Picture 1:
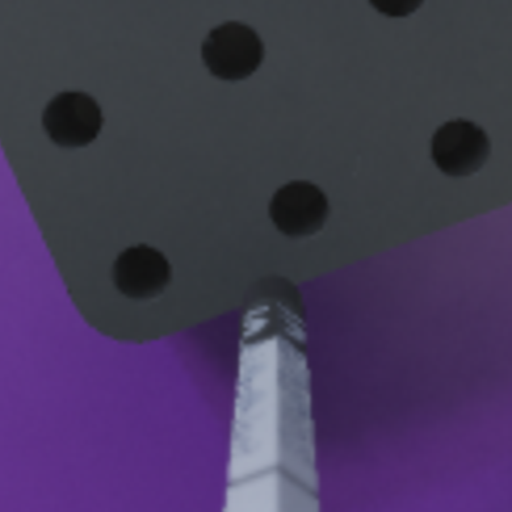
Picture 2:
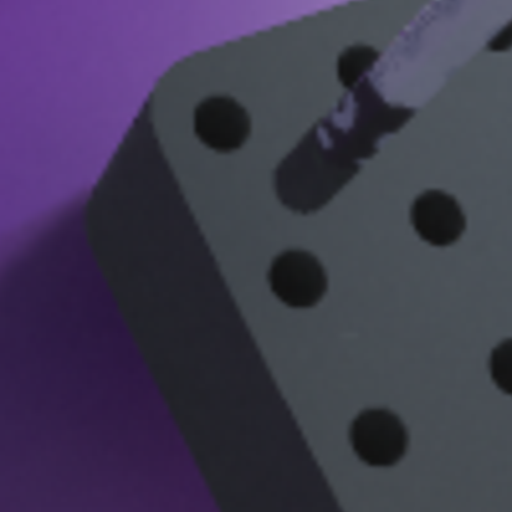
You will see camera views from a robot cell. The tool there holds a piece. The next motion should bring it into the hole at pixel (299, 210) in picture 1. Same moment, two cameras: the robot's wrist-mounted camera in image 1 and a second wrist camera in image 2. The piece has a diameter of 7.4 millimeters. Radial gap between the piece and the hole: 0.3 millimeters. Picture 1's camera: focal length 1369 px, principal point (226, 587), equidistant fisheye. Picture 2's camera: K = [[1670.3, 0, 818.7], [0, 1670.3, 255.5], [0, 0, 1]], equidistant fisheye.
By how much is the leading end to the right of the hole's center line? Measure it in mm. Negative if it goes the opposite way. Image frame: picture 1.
-3.6
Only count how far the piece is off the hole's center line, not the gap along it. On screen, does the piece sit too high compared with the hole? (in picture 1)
No
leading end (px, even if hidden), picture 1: (272, 303)
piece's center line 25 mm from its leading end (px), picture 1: (272, 353)
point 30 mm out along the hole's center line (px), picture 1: (303, 249)
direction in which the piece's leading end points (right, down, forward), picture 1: [0.03, -0.41, 0.91]
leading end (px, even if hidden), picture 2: (298, 187)
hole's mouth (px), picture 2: (297, 278)
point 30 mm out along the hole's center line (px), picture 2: (377, 201)
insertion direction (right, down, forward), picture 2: [-0.58, 0.32, 0.75]
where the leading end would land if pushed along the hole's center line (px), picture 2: (240, 252)
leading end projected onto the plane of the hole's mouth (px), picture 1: (273, 264)
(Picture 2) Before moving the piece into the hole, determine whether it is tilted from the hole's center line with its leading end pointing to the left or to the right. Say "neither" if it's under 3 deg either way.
neither
